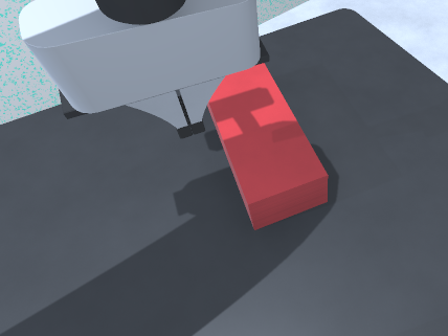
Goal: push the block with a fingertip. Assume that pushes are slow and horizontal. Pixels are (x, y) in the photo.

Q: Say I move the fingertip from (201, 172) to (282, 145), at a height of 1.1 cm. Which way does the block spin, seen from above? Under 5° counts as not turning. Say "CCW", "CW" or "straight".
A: CCW
